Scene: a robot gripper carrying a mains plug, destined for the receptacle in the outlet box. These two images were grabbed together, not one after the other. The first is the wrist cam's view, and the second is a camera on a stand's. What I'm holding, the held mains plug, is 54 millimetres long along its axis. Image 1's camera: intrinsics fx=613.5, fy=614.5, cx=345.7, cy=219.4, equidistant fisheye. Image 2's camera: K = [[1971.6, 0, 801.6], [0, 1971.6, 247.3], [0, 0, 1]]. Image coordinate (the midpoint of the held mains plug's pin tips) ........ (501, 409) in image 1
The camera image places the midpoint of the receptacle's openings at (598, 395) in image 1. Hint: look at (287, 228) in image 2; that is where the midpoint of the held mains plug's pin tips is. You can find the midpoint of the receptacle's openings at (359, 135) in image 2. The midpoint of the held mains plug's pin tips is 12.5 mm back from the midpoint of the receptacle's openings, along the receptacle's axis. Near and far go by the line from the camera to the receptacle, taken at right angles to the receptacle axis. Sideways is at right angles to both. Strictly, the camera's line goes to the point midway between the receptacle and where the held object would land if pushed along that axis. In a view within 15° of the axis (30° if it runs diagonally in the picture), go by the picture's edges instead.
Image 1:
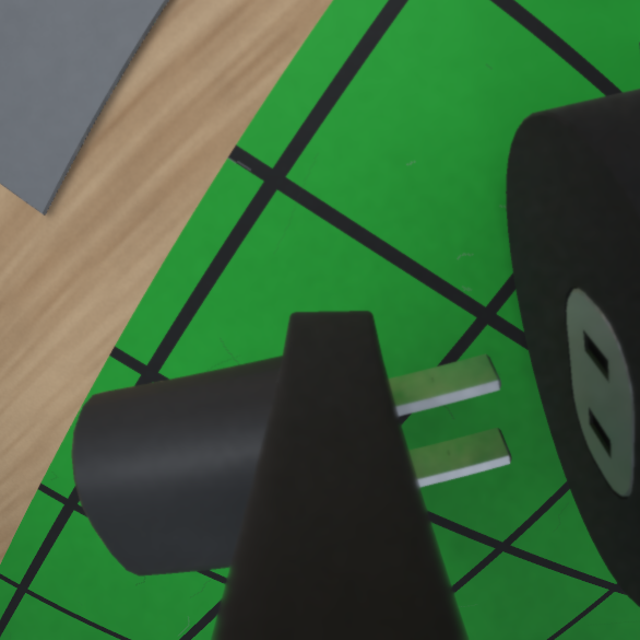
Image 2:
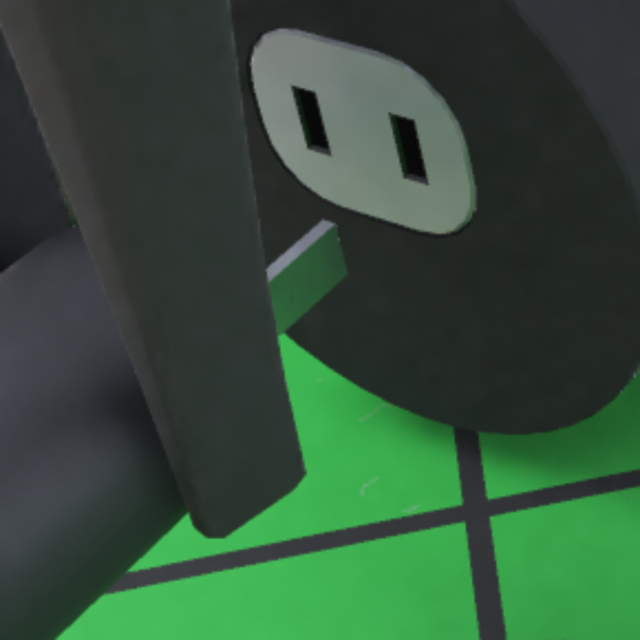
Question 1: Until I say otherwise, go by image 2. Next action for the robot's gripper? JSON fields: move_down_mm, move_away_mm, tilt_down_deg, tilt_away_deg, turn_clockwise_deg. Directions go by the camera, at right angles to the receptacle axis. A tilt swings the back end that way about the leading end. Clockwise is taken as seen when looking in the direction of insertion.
{"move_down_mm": -2.4, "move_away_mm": -2.1, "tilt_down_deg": 0, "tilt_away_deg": 0, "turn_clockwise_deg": -1}
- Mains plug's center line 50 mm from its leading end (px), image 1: (145, 482)
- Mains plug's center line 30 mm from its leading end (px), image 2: (67, 416)
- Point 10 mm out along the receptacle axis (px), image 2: (296, 188)
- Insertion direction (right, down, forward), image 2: [0.48, -0.56, 0.67]
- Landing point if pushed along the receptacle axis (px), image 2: (366, 160)
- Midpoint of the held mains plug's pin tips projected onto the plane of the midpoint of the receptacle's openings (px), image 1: (589, 382)
